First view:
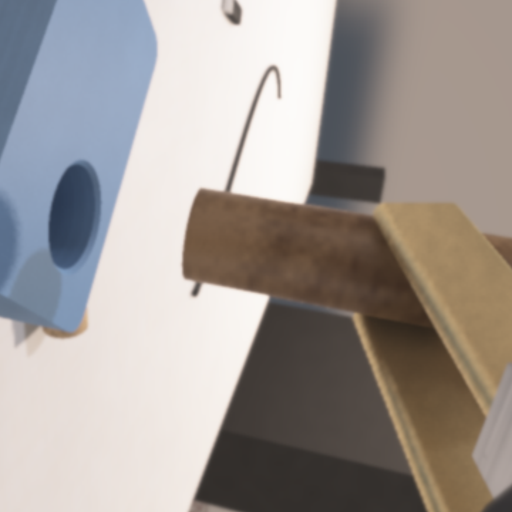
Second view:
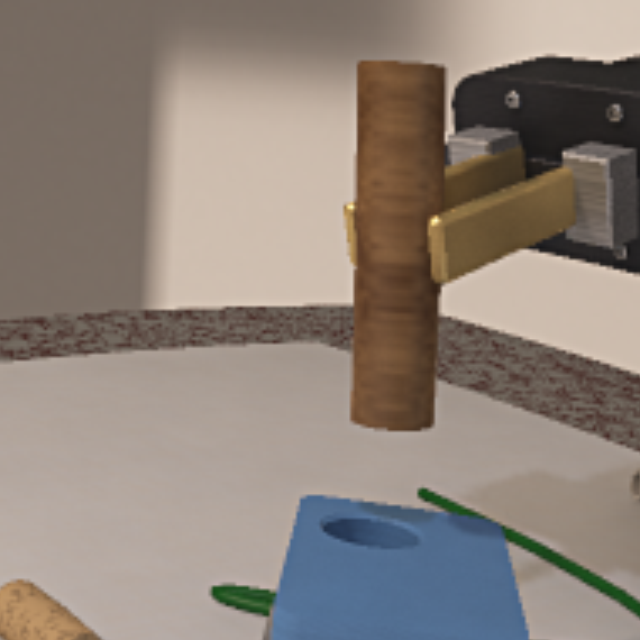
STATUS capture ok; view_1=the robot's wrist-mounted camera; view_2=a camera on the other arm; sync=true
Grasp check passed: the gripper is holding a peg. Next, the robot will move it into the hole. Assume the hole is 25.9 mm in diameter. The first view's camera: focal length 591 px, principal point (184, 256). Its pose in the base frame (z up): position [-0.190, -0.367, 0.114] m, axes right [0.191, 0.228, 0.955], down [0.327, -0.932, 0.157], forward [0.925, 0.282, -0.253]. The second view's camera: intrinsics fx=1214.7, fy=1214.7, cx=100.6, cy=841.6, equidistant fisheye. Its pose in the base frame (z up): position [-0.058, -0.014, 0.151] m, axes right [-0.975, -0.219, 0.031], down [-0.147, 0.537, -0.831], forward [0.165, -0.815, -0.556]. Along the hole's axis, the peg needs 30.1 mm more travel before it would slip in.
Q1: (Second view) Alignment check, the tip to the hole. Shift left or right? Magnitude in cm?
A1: 0.17 cm left

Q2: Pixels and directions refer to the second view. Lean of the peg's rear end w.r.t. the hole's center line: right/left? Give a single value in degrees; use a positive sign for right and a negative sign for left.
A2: -3.7

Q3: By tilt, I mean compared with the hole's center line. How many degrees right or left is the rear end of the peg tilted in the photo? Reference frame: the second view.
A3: 3.7° left.

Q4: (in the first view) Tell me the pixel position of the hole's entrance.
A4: (77, 217)

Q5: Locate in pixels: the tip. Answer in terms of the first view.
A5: (194, 233)

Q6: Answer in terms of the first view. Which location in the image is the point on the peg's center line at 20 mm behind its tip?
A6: (281, 249)

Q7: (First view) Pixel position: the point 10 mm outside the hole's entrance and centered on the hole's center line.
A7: (115, 223)

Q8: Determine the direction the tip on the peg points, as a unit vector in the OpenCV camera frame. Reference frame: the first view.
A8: [-0.96, -0.18, 0.19]

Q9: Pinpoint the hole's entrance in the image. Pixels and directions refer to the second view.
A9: (372, 530)

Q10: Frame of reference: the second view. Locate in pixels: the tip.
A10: (391, 421)

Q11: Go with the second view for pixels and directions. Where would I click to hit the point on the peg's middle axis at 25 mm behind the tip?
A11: (396, 325)

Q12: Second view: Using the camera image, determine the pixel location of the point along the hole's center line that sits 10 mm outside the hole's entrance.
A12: (376, 494)

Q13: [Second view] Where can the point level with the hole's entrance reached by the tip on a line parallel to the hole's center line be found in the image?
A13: (378, 530)

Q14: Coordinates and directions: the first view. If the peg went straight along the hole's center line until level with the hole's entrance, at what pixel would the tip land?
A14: (74, 215)
